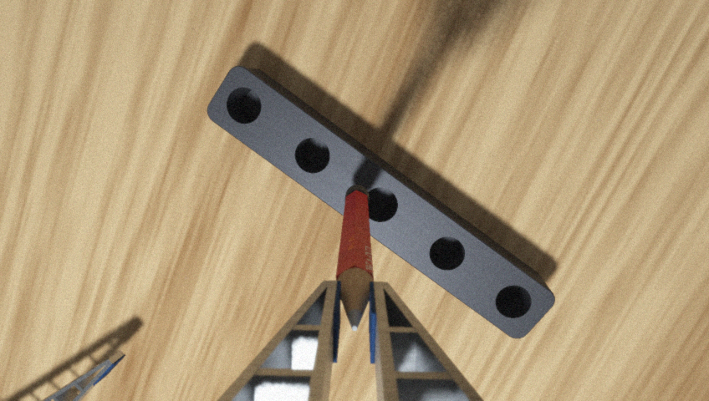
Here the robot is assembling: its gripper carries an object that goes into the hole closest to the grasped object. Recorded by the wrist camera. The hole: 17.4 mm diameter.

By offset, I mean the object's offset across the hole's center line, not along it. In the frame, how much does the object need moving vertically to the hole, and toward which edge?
6.7 mm, toward the bottom edge
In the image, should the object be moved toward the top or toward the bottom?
Bottom
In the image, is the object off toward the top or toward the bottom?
Top
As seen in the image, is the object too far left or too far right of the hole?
Too far left
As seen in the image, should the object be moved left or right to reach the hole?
Right
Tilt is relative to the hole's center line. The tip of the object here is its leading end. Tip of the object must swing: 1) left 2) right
2
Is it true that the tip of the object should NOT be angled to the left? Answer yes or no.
yes
